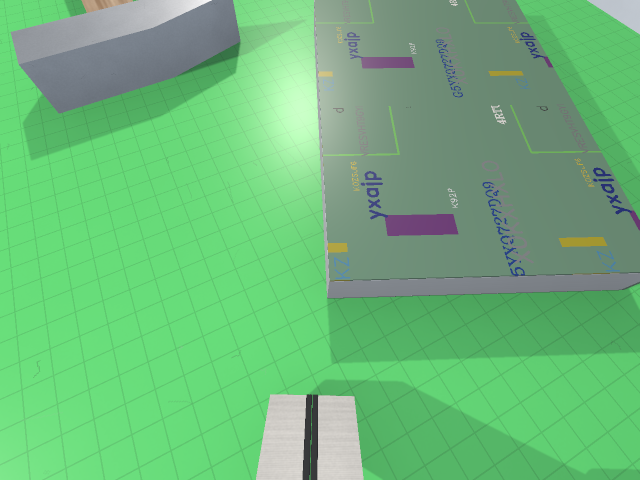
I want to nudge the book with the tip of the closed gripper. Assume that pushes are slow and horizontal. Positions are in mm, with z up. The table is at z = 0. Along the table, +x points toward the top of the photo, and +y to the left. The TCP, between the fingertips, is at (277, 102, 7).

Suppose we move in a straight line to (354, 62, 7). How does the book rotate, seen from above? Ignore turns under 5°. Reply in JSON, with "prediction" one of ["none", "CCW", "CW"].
{"prediction": "none"}

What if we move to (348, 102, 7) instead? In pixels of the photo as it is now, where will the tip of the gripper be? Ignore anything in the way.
(313, 226)
